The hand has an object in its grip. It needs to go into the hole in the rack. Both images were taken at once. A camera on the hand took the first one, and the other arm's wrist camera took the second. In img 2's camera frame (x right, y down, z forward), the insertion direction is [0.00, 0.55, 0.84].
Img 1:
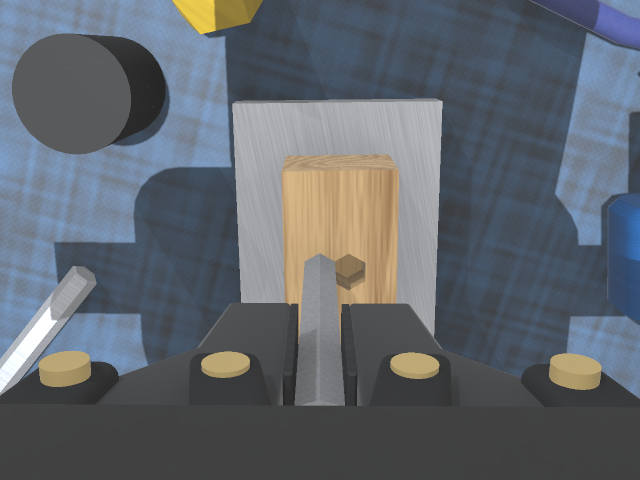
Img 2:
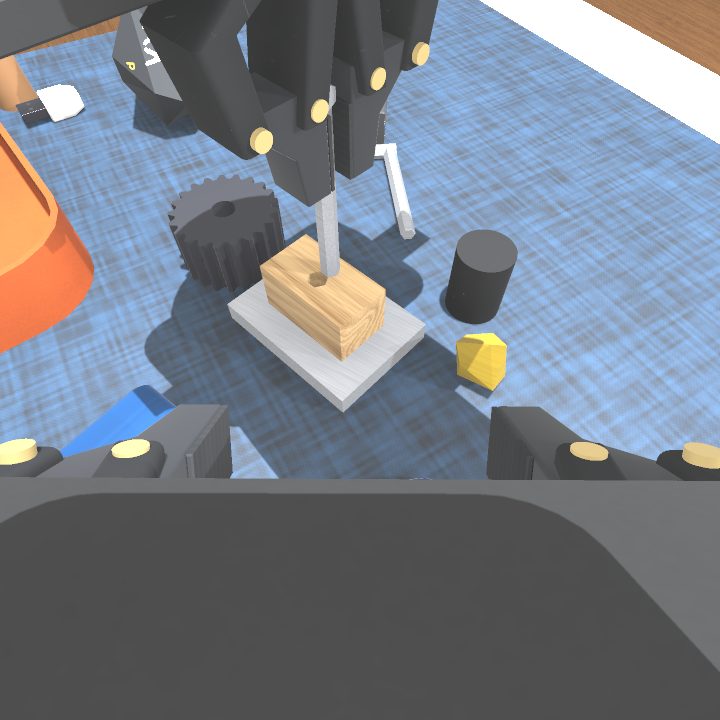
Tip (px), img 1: (319, 269)
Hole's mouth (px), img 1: (348, 272)
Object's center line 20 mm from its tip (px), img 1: (319, 308)
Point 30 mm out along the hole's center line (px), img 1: (357, 338)
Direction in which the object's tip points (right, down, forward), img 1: [0.00, -0.27, 0.96]
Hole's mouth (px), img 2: (317, 279)
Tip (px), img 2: (330, 271)
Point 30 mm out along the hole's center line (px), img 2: (309, 203)
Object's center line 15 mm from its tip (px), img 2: (328, 236)
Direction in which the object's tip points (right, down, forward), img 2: [0.00, 0.55, 0.84]
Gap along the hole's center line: 0.1 mm
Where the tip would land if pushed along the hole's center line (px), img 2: (330, 271)
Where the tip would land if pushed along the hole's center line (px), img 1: (319, 268)
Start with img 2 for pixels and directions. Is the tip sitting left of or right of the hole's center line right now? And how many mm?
4.5 mm right
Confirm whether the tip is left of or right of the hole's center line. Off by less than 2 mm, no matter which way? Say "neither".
Right
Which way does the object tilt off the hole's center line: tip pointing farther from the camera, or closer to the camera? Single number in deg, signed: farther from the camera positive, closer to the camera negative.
0
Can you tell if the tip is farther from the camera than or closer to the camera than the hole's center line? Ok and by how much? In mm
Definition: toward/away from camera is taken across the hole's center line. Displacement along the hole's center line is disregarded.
2.9 mm farther
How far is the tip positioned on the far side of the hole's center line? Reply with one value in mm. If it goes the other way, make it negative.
+2.9
